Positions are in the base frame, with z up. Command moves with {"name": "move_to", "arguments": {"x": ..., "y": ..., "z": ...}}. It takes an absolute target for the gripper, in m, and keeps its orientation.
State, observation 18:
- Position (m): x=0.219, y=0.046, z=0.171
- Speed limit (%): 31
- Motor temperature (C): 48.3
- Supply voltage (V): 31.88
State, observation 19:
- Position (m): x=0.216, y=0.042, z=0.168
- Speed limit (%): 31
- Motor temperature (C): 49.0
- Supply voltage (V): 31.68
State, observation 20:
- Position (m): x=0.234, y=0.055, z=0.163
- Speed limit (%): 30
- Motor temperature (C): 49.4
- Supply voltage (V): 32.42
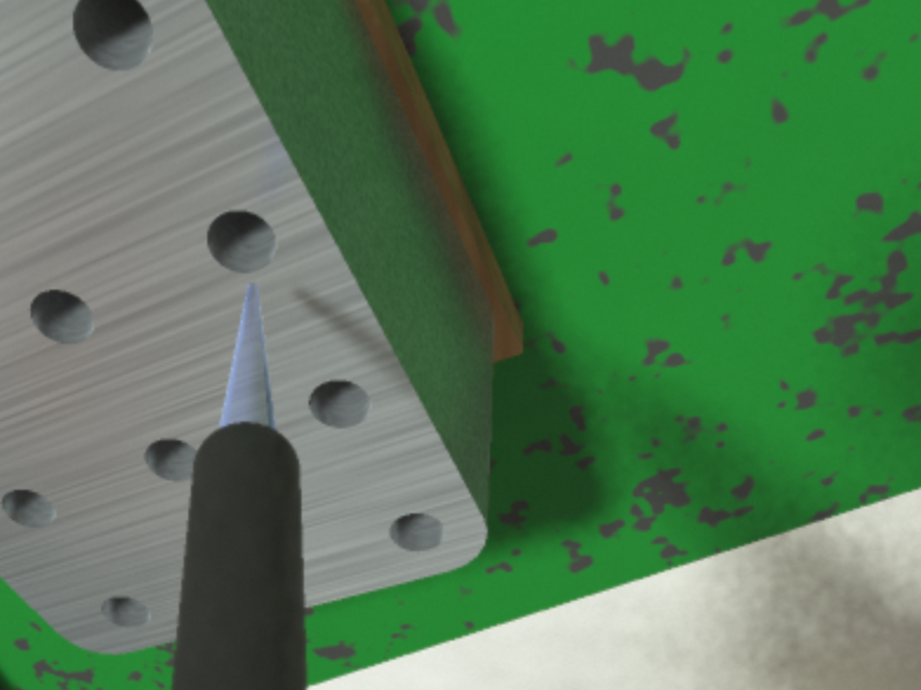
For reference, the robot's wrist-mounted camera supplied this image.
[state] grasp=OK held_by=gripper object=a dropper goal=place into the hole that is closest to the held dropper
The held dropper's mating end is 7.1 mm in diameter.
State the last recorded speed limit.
30%

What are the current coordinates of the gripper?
x=0.234, y=0.055, z=0.163

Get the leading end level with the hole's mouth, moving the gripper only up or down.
{"name": "move_to", "arguments": {"x": 0.234, "y": 0.055, "z": 0.154}}

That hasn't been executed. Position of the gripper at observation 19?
x=0.216, y=0.042, z=0.168

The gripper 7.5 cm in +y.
{"name": "move_to", "arguments": {"x": 0.234, "y": 0.130, "z": 0.163}}
